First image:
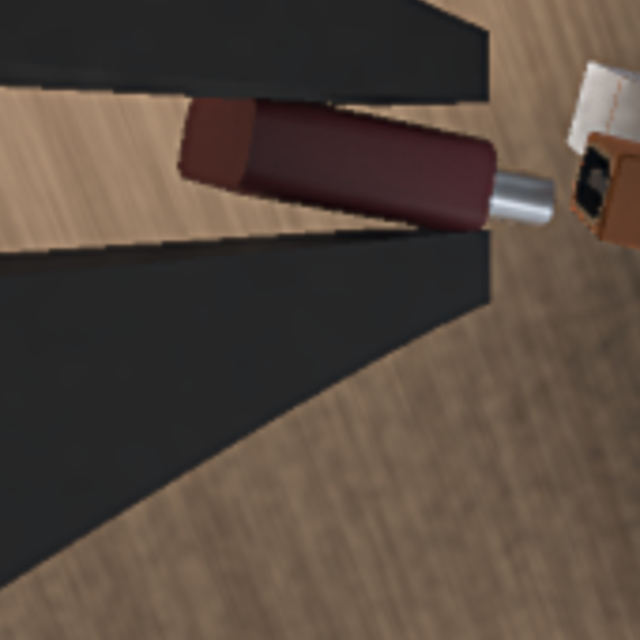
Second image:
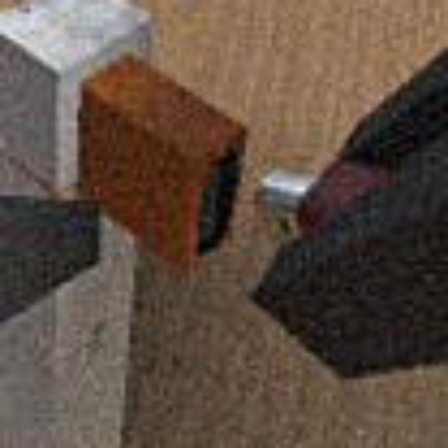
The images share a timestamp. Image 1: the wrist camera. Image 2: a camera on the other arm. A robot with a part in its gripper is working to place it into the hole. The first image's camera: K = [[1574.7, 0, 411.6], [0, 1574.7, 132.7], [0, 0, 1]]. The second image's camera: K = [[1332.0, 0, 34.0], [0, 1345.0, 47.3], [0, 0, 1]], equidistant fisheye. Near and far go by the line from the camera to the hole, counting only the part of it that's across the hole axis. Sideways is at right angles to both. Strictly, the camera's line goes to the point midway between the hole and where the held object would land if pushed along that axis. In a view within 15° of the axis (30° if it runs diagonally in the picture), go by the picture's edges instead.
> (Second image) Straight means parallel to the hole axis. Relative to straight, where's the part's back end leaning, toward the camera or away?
It's leaning toward the camera.
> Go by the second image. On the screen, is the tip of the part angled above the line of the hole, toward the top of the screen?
No
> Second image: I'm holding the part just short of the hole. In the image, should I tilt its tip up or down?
Up
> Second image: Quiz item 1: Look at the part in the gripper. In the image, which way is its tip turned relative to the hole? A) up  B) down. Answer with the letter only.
B
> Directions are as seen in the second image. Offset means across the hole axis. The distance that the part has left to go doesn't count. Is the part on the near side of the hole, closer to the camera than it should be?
No
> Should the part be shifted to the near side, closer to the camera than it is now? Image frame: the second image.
Yes
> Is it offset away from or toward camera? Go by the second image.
Away
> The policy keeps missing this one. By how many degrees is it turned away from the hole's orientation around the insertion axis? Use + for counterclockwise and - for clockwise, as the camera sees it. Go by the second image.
11°
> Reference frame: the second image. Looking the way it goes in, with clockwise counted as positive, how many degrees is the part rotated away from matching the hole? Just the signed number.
-11
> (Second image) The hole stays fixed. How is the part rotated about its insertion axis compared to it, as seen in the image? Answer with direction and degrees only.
counterclockwise 11 degrees
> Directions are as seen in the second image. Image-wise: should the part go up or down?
Down
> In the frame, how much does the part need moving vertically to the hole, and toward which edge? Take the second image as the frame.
2 mm, toward the bottom edge
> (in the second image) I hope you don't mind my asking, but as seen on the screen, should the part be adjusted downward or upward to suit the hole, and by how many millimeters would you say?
Downward, 2 mm
